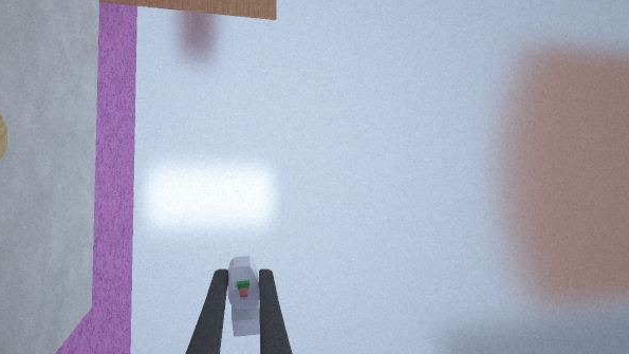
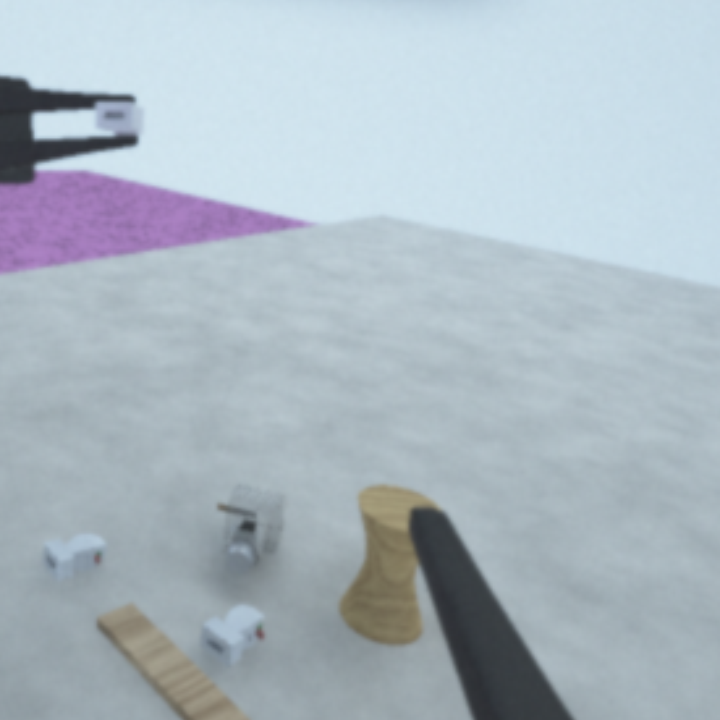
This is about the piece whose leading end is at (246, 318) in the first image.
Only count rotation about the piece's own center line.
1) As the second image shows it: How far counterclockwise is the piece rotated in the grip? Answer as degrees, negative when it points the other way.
-4
